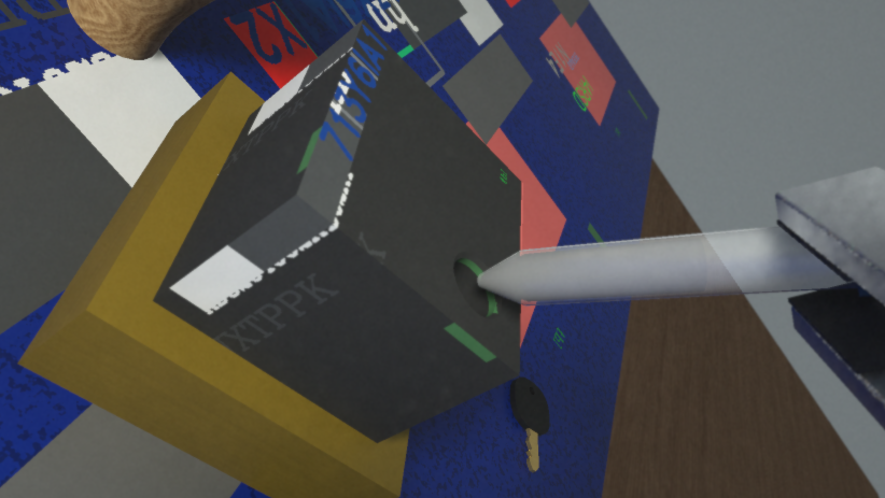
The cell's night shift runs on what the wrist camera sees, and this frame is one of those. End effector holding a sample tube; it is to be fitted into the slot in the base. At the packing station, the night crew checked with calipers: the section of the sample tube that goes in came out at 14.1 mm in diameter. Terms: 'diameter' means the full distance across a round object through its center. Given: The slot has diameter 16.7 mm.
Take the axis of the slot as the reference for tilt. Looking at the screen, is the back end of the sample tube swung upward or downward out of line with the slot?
downward

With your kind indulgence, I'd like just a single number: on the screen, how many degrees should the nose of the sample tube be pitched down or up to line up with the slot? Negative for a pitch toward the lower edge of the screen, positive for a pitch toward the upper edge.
-22°

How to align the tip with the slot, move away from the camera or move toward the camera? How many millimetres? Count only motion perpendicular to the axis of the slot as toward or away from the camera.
Toward, 0.7 mm

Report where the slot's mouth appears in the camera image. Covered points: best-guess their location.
(478, 285)

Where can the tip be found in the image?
(480, 281)

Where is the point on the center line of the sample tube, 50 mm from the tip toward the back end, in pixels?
(672, 266)

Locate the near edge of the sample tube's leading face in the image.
(477, 282)

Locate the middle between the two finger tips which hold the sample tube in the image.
(832, 249)

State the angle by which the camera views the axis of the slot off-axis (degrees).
61 deg

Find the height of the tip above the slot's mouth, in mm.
0.8 mm

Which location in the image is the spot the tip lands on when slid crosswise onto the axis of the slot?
(480, 283)

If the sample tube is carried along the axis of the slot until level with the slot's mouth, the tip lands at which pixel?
(478, 282)

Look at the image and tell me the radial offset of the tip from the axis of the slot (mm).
0.9 mm
